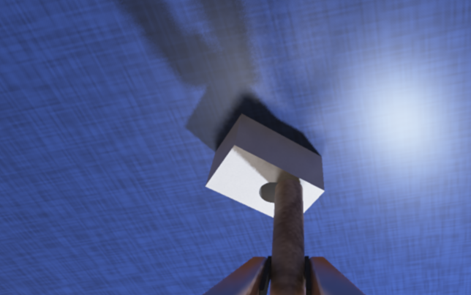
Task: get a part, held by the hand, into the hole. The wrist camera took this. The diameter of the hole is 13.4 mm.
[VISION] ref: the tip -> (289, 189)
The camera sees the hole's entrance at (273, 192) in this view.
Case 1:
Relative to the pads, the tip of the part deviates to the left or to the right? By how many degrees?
left, 1°
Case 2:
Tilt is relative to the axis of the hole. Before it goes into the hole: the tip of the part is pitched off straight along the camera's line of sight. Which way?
Toward the lens
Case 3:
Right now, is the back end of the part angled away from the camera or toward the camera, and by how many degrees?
Away from the camera, 2 degrees
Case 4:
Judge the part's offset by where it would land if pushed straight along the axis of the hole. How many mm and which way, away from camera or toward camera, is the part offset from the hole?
5.0 mm toward the camera.
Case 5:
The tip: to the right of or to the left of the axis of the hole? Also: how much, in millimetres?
right, 7.4 mm
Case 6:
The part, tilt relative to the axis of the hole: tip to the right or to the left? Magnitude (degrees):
left, 1°
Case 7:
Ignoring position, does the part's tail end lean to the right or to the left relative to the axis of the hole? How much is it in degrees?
right, 1°
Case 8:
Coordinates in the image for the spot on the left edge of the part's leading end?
(275, 189)
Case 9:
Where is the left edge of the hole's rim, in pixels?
(258, 192)
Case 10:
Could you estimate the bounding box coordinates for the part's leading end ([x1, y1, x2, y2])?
[275, 179, 303, 199]
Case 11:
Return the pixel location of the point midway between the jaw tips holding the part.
(288, 263)
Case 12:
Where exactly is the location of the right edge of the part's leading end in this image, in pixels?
(303, 190)
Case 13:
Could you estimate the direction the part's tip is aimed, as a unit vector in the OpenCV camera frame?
[-0.01, -0.62, 0.79]
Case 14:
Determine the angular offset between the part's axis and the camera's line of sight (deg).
45°
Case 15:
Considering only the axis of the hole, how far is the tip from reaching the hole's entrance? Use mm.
2.8 mm
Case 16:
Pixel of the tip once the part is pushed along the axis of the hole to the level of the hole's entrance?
(289, 185)
